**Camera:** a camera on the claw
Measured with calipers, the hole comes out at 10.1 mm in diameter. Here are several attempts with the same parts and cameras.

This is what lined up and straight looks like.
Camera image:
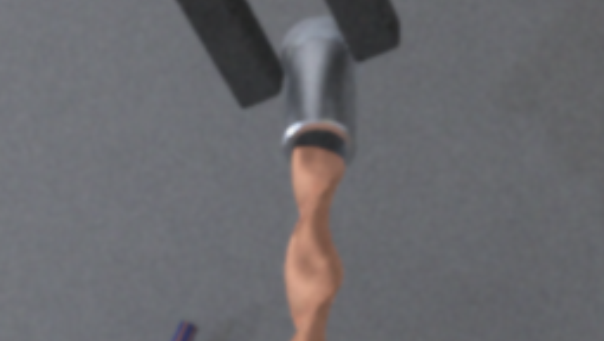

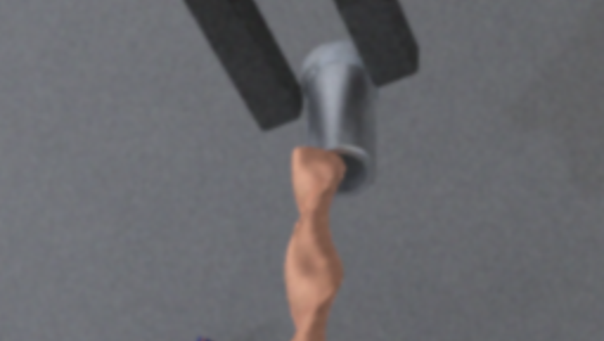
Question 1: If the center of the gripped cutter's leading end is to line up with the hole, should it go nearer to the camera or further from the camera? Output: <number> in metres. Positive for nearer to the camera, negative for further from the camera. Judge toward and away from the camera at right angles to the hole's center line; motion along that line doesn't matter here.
-0.004

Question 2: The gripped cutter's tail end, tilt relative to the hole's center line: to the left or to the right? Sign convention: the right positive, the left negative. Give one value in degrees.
0
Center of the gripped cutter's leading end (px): (319, 157)
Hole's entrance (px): (340, 173)
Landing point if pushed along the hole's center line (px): (319, 155)
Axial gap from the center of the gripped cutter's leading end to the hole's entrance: 0.001 m

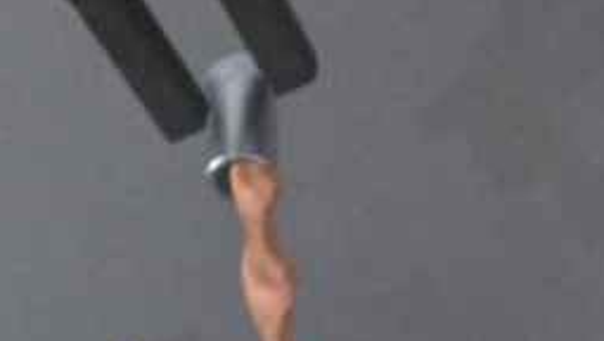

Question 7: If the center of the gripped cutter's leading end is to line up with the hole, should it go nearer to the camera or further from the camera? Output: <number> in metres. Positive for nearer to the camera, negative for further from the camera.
-0.005

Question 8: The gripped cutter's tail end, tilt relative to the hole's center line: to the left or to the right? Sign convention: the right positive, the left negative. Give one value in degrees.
+7
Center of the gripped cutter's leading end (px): (256, 172)
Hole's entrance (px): (241, 181)
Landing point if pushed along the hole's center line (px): (257, 161)
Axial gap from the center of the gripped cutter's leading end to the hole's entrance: 0.003 m

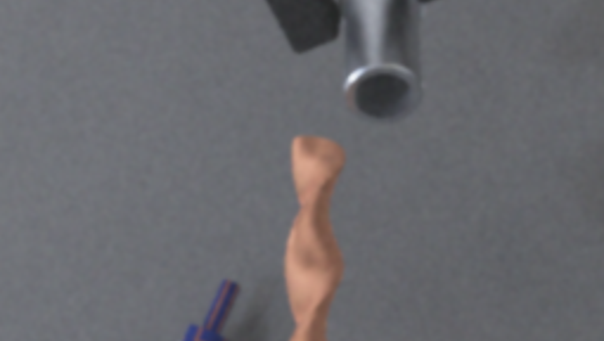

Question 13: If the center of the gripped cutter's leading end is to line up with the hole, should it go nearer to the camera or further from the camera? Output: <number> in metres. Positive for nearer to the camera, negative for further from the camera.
+0.009

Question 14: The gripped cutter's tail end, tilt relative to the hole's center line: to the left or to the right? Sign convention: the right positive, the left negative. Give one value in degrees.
0
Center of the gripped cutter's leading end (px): (319, 146)
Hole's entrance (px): (382, 96)
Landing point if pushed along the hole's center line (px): (320, 132)
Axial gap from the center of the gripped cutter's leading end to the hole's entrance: 0.004 m

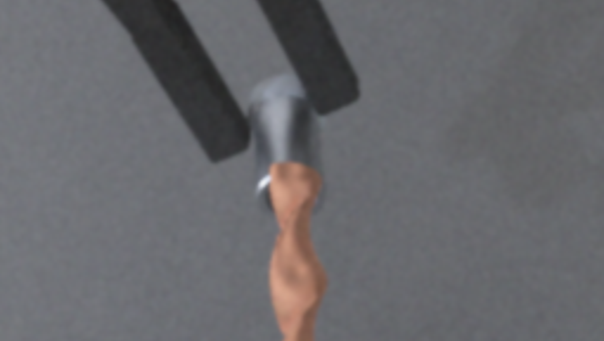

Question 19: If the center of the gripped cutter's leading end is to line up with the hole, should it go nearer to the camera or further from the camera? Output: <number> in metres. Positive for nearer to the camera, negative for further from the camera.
-0.009

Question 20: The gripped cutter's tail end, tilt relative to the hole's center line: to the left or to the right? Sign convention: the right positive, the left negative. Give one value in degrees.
-1
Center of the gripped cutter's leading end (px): (295, 172)
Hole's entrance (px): (291, 198)
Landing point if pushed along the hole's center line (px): (295, 163)
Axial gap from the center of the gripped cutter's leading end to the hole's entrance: 0.003 m

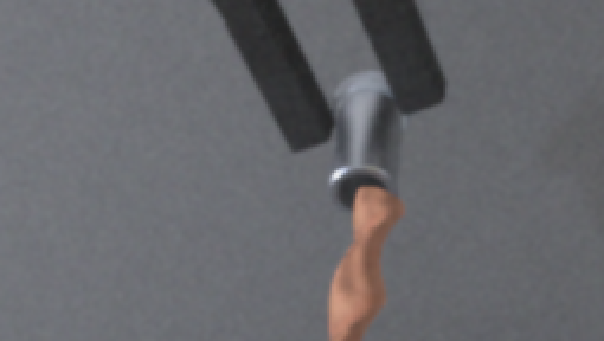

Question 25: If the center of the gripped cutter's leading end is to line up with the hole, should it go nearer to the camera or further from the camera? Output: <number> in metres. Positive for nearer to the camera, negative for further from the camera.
-0.003

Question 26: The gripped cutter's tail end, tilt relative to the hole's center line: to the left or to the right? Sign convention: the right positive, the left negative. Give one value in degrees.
-6
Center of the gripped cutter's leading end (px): (382, 199)
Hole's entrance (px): (362, 193)
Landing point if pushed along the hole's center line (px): (383, 183)
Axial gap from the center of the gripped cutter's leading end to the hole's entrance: 0.004 m

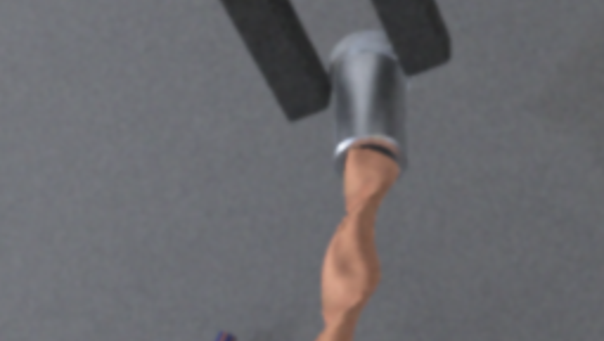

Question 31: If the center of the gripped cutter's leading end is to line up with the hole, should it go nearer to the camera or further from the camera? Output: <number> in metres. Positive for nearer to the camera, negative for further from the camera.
-0.002

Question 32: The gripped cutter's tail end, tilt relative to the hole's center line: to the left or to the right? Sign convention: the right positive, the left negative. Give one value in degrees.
-8
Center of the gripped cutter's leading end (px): (374, 160)
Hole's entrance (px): (370, 164)
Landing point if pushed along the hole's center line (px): (374, 157)
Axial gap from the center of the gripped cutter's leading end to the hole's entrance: 0.001 m

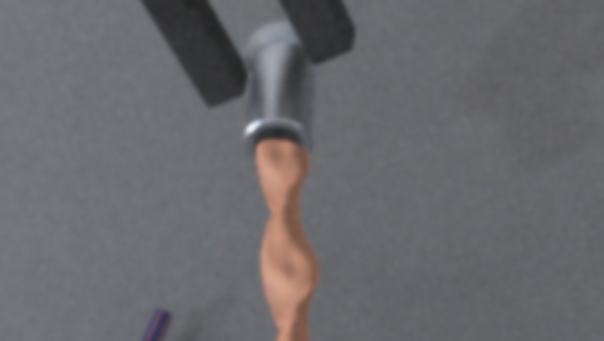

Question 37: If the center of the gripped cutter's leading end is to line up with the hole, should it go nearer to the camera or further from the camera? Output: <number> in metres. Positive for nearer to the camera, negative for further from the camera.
-0.010

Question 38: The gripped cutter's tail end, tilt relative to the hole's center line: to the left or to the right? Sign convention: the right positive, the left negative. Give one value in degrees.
+5
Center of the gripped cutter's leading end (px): (283, 149)
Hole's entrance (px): (277, 145)
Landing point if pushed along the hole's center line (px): (286, 105)
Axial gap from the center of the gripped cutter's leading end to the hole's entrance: 0.012 m
